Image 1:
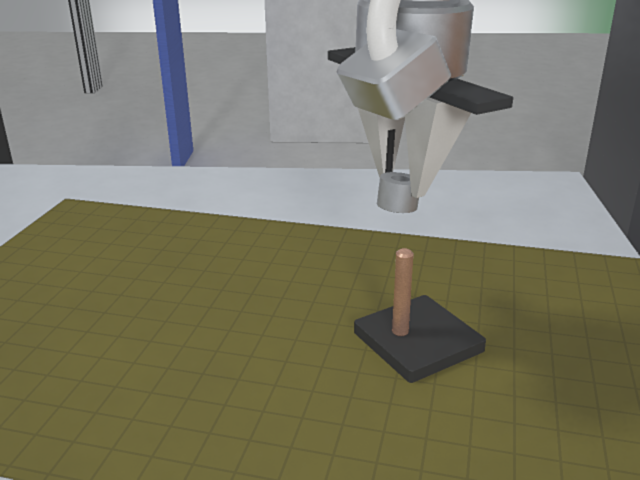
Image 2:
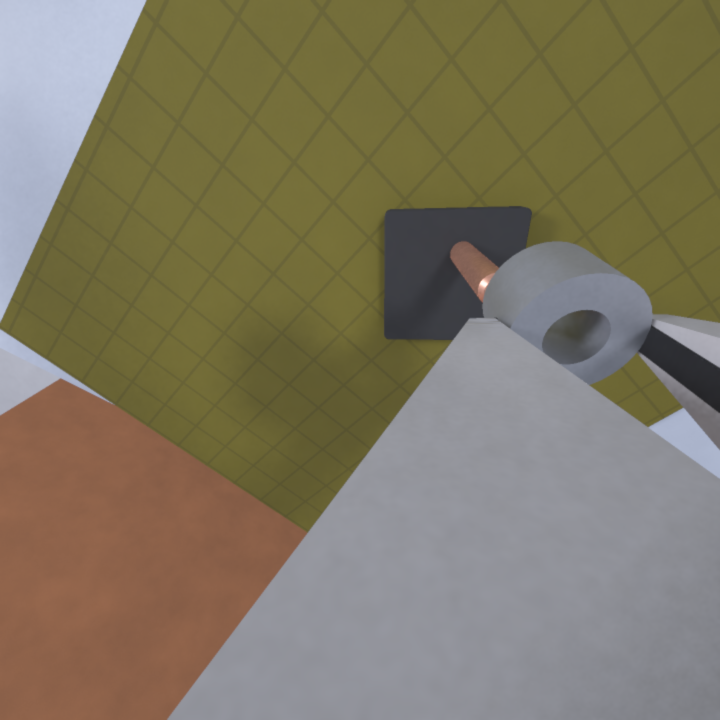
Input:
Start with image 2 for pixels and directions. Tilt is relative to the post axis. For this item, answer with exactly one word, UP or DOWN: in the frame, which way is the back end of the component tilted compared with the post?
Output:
DOWN
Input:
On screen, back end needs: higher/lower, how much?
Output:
Higher, 8°
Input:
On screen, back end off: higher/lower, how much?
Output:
Lower, 8°
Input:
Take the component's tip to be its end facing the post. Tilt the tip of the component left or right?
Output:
Right
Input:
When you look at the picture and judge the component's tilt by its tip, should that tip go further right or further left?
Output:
The tip should go further right.
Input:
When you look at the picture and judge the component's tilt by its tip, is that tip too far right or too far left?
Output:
The tip is too far left.
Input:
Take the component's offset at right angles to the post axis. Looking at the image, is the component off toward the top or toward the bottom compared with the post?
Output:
It's off toward the top of the image.
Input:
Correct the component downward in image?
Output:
Yes
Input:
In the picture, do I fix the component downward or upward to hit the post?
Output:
Fix it downward in the picture.
